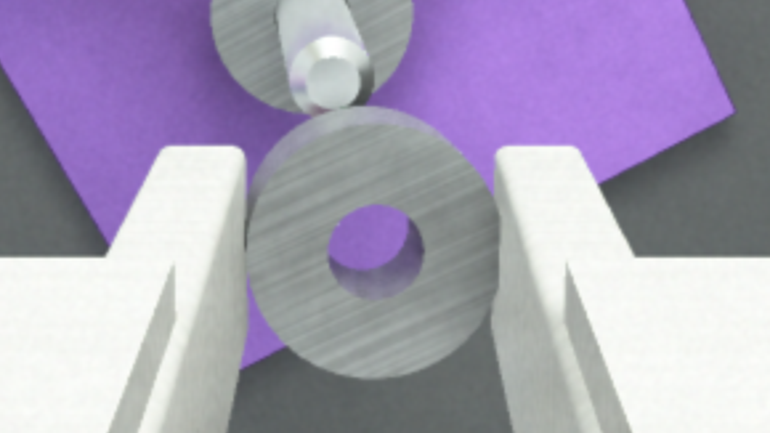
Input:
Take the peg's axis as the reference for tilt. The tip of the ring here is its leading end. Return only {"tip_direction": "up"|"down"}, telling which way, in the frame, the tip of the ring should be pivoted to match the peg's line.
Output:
{"tip_direction": "up"}
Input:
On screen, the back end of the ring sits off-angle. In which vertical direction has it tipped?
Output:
Up
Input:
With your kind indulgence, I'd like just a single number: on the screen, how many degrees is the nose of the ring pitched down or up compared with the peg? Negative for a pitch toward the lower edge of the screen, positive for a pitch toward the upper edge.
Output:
-6°
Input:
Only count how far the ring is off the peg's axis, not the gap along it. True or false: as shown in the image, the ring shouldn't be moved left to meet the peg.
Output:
False
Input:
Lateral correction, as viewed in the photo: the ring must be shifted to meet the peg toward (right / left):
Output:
Left
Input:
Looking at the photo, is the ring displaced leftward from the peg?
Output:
No
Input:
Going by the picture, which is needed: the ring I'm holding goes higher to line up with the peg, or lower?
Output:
higher
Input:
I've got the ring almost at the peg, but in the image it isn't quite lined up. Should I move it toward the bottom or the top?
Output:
top
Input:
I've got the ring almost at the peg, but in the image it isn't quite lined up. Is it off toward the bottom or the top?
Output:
bottom
